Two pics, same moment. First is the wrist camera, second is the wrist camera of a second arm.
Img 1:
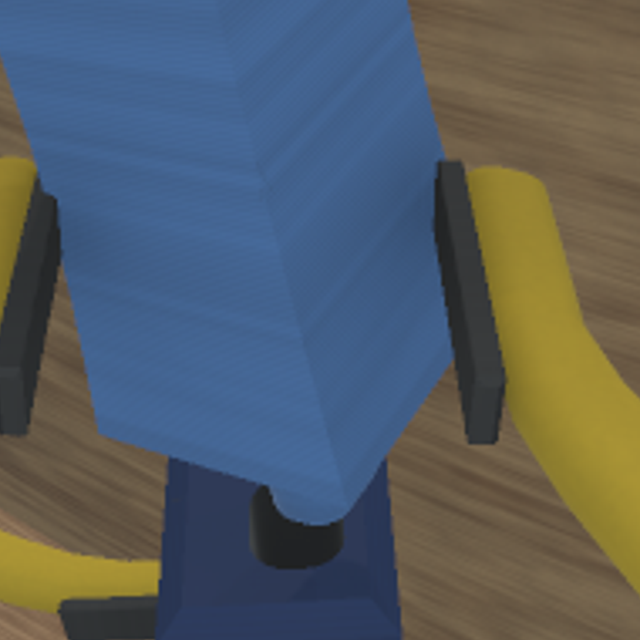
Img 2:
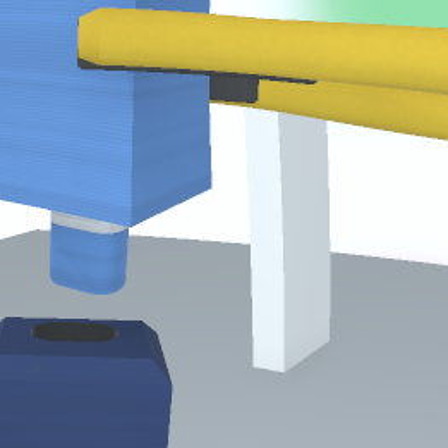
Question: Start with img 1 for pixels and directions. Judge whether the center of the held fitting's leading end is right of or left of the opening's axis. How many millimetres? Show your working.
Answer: Tip at [328, 482], opening at [296, 521]
Gap along the axis ≈ 5.9 mm
Pushed straight in, it lands at [332, 531]
Its miss has a component of 35.3 px right
Scale that way ≈ 11.93 px/mm
Offset = 35.3 / 11.93 = 3.0 mm
Answer: 3.0 mm right

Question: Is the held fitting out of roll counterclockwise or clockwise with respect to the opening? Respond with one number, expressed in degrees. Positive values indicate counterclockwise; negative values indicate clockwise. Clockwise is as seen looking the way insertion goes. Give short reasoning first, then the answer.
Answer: Across its tip, its midline runs from [295, 473] to [362, 491]
Matched to the opening, that would run from [290, 488] to [367, 476]
So it's rolled about 32° clockwise
Answer: -32

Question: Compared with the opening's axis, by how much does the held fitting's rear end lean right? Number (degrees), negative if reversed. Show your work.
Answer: Tip at [328, 482]
30 mm back along its center line: [249, 184]
If it were straight, that would be at [303, 176]
The difference has a component of 55.0 px left
At about 14.26 px/mm, that's 55.0 / 14.26 = 3.9 mm
Its rear end leans asin(3.9 / 30) = 7° that way, so its tip points right
Answer: -7

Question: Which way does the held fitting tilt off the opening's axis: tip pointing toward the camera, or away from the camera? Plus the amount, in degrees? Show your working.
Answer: If it were straight, the held fitting would be seen about 46° from end-on
It's seen about 46° from end-on
Its rear end leans 46 - 46 = 0°
Answer: 0°

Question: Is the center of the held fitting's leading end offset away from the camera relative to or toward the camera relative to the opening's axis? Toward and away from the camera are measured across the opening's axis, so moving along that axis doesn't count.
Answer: toward

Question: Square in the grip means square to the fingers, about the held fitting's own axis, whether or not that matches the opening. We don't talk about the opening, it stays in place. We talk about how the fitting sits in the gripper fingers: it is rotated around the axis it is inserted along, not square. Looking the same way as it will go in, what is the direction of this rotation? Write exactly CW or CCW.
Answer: CW

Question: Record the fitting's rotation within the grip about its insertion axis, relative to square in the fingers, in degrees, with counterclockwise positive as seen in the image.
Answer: -32°
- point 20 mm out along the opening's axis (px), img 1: [278, 341]
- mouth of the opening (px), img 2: [74, 331]
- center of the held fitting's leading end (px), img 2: [87, 281]
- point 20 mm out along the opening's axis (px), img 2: [78, 175]
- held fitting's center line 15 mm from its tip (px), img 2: [91, 169]
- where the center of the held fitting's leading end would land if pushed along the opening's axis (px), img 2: [85, 325]

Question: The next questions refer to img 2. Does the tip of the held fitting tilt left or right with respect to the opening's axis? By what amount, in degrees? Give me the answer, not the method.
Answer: 0°
